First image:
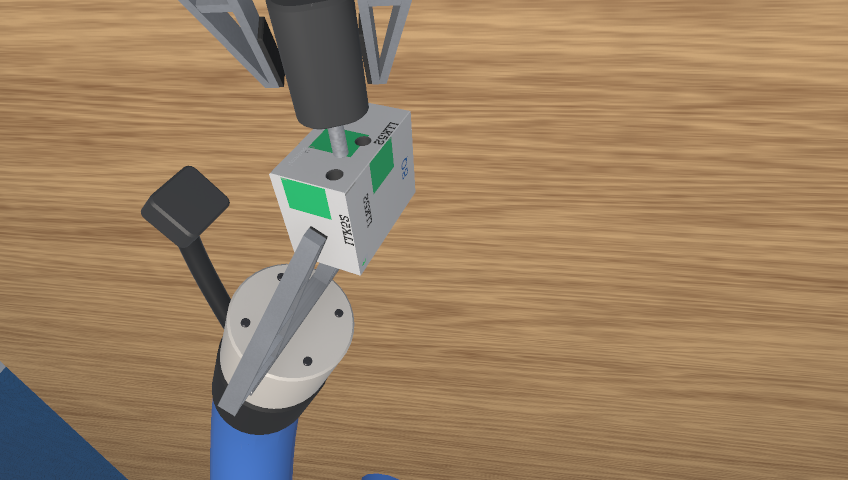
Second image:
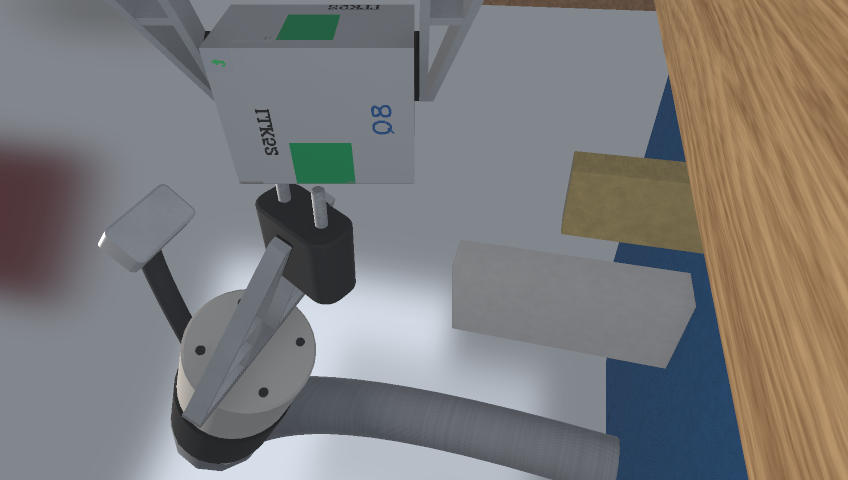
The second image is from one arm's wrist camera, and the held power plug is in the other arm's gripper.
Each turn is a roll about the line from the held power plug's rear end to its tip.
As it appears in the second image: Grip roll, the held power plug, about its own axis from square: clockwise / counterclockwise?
clockwise

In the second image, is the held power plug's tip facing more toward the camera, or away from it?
toward
